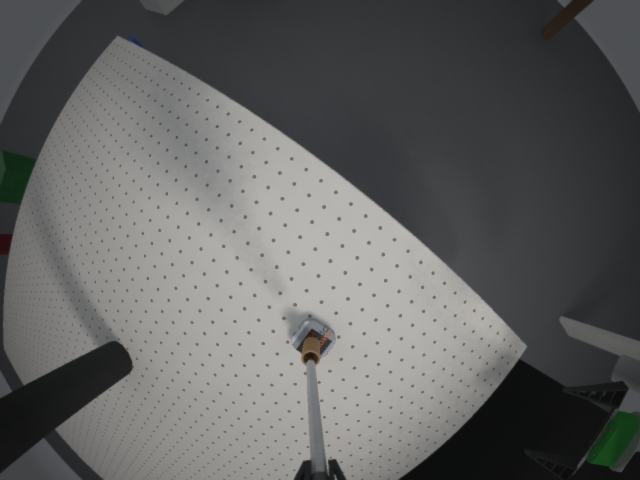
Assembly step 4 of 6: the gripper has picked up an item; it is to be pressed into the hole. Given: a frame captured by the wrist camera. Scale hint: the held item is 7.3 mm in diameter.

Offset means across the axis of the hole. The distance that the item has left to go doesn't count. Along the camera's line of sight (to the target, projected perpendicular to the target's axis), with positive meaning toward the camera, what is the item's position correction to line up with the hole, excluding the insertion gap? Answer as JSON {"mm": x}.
{"mm": -9}
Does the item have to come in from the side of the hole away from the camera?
No
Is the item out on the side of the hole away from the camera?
No
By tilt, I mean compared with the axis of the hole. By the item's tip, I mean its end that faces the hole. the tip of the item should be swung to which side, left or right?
right
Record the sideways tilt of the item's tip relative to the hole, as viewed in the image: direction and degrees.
Left, 3.9°
